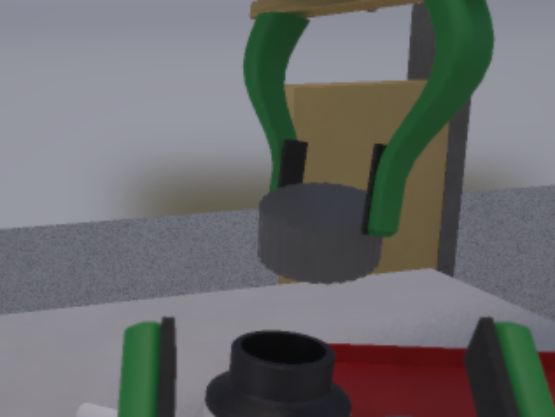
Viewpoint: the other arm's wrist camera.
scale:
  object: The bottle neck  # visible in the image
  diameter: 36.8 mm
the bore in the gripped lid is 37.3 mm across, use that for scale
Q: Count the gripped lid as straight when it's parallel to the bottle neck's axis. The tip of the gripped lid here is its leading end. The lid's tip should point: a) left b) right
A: a
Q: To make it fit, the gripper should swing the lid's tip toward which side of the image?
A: Left
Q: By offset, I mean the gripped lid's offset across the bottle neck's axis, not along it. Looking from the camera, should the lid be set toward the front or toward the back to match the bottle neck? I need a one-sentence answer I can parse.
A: It should be set toward the front.
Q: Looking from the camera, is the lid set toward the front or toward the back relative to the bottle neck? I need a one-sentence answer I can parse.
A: It is set toward the back.
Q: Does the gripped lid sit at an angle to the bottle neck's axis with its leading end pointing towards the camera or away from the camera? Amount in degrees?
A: 13 degrees away
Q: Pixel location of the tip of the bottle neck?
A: [283, 347]
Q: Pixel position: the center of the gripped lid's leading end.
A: [318, 254]
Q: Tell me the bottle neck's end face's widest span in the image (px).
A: 100
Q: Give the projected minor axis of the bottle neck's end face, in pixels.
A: 35
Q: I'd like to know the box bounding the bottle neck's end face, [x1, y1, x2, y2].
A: [233, 330, 333, 367]
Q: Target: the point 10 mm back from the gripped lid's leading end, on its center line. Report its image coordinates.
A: [320, 228]
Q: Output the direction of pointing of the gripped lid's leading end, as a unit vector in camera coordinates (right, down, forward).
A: [0.00, 0.82, 0.57]
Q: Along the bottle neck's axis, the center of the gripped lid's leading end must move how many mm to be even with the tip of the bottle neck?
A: 32.6 mm
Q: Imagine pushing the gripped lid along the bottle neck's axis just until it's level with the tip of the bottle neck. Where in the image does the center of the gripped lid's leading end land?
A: [307, 343]
